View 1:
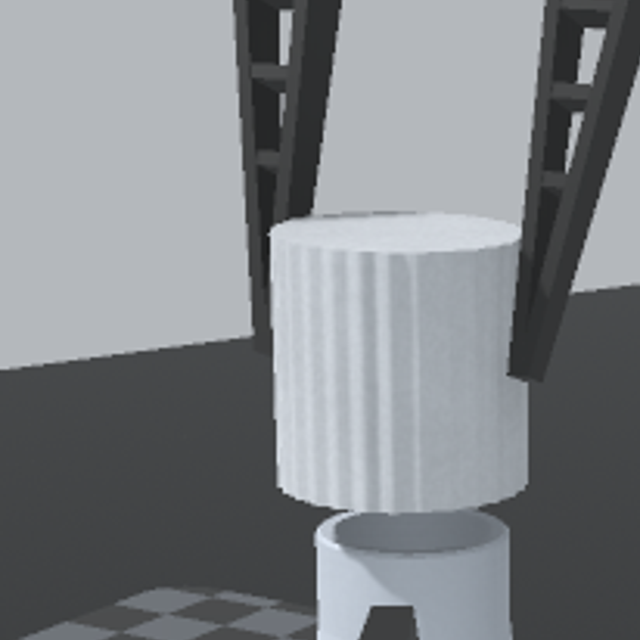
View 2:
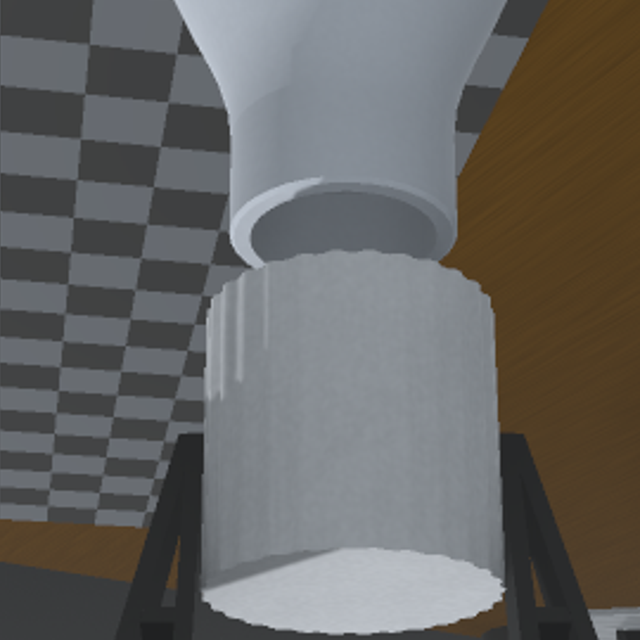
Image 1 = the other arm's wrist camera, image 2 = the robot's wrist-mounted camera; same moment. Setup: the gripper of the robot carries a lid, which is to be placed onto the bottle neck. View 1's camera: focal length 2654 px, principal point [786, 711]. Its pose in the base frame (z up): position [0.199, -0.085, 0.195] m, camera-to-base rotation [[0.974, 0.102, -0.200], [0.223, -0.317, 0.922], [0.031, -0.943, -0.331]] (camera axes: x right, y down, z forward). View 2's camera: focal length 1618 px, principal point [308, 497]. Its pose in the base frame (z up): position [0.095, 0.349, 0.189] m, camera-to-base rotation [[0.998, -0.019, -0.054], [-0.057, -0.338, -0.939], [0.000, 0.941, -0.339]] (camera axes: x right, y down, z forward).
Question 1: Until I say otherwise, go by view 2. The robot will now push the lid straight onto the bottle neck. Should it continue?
No. Shift the lid 0.6 mm left and 4.1 mm closer to the camera. Then slide it straight on.
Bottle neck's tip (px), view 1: [413, 528]
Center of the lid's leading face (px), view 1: [403, 481]
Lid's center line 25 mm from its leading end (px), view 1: [399, 267]
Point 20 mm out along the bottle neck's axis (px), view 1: [410, 363]
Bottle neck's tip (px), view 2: [343, 239]
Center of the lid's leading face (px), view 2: [349, 318]
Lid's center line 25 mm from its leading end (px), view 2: [352, 553]
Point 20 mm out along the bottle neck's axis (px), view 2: [344, 423]
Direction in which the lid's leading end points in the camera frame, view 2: [0.00, -0.94, 0.34]
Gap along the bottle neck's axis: 6.8 mm
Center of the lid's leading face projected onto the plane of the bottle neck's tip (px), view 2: [349, 258]
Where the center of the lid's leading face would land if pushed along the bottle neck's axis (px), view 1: [404, 537]

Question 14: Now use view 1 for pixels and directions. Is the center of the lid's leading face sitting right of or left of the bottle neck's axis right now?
Left

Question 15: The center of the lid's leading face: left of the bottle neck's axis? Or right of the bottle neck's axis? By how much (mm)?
Left, 1.0 mm

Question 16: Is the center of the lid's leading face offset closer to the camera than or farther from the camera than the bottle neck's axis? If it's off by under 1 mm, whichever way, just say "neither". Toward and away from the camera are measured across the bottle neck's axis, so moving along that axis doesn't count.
Closer

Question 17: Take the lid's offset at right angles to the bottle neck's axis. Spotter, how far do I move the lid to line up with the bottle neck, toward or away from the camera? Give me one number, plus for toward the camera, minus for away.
-4.0 mm
